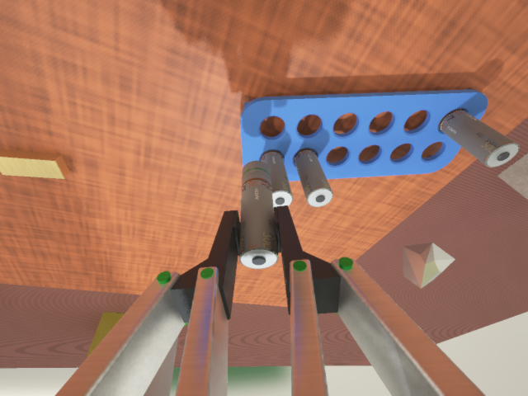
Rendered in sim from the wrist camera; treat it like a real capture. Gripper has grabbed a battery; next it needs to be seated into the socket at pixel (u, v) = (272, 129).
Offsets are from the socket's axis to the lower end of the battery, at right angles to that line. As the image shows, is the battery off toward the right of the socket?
No
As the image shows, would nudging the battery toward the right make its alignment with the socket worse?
No
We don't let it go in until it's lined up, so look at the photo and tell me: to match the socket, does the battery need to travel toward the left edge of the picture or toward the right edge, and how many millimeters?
Toward the right edge, 16.6 mm
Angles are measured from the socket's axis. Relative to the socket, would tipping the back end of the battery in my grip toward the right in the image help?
Yes
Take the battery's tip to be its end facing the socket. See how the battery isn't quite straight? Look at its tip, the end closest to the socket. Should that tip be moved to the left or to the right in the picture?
Left
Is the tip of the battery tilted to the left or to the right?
The tip is tilted to the right.
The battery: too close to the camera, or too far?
Too far
